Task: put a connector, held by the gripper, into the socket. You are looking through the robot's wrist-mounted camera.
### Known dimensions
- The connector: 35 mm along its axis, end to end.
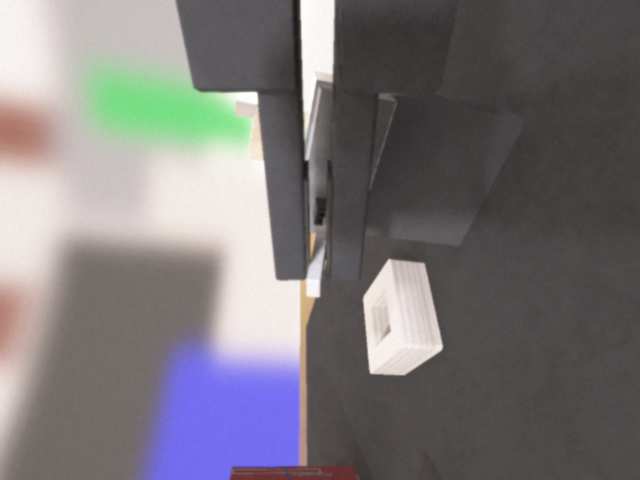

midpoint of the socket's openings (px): [321, 218]
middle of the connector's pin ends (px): [324, 221]
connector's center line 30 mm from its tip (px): [315, 277]
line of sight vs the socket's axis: 33°
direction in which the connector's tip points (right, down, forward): [0.09, -0.58, 0.81]
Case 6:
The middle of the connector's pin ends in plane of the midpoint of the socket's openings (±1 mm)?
no
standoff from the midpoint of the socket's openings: 5.3 mm
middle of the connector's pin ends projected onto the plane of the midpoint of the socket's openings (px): [323, 213]
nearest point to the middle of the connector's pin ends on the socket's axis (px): [322, 226]
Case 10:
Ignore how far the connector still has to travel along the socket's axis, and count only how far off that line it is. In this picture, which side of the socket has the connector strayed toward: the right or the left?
It has strayed toward the right.
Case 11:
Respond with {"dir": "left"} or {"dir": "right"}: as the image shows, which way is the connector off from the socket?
{"dir": "right"}
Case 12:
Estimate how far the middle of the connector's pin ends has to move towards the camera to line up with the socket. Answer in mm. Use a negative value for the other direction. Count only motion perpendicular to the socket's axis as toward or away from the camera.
-1.9
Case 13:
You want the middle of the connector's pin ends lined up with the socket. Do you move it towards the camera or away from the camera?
away
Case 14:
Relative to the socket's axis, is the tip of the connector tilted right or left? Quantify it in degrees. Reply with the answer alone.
right, 9°
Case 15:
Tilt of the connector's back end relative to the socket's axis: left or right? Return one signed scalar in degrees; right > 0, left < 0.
-9
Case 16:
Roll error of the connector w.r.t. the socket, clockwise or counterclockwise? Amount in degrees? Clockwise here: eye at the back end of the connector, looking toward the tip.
Unclear from this view: somewhere between 6° counterclockwise and 37° counterclockwise. I'd look again from closer, or from another side.
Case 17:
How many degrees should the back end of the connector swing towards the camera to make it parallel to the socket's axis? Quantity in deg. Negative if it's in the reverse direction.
-3
